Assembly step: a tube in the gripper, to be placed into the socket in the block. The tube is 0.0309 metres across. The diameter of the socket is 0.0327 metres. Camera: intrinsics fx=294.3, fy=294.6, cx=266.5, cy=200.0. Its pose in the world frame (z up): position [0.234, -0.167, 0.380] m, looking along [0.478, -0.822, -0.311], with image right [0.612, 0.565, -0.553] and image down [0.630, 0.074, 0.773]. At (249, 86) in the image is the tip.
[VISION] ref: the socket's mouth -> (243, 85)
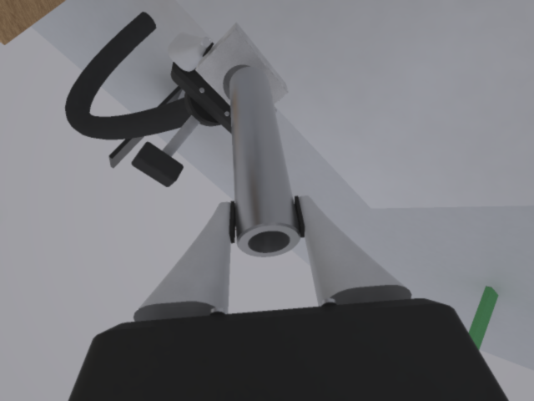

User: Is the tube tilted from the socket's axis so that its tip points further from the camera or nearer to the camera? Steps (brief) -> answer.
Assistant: Tip at (249, 86)
50 mm back along its center line: (254, 126)
If it were straight, that would be at (250, 112)
The difference has a component of 14.8 px further from the camera
At about 1.45 px/mm, that's 14.8 / 1.45 = 10.2 mm
Its back end leans asin(10.2 / 50) = 12° that way, so its tip points nearer to the camera
Answer: nearer
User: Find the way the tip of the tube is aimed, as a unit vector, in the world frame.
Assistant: [-0.26, -0.63, -0.74]
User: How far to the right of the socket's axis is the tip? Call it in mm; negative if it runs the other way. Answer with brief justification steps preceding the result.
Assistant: Tip at (249, 86), socket at (243, 85)
Gap along the axis ≈ 15.2 mm
Pushed straight in, it lands at (249, 80)
Its miss has a component of 6.5 px to the right
Scale that way ≈ 1.23 px/mm
Offset = 6.5 / 1.23 = 5.3 mm
Answer: 5.3
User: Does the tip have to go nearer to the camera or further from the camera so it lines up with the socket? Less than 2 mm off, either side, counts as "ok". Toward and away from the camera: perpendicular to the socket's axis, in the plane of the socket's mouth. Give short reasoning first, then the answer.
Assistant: Tip at (249, 86), socket at (243, 85)
Gap along the axis ≈ 15.2 mm
Pushed straight in, it lands at (249, 80)
Its miss has a component of 6.0 px nearer to the camera
Scale that way ≈ 1.26 px/mm
Offset = 6.0 / 1.26 = 4.8 mm
Answer: further
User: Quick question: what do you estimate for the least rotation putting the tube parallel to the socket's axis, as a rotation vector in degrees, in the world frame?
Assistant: [-5, -8, 8]
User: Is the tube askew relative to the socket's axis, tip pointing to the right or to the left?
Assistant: left
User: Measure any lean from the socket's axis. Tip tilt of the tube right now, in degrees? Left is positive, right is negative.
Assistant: +3°
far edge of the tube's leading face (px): (249, 104)
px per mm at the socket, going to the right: 1.2
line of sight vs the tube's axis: 30 degrees
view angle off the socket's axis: 18 degrees
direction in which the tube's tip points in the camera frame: [-0.10, -0.78, 0.62]
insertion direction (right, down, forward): [-0.06, -0.63, 0.77]
